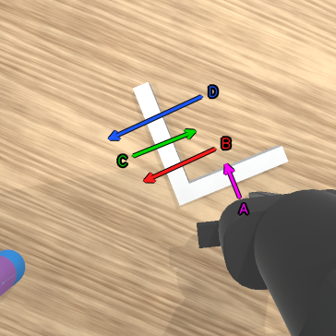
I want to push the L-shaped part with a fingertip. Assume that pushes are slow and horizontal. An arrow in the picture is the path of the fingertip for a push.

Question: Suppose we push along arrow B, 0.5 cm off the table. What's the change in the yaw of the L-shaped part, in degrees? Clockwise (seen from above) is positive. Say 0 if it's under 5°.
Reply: 0
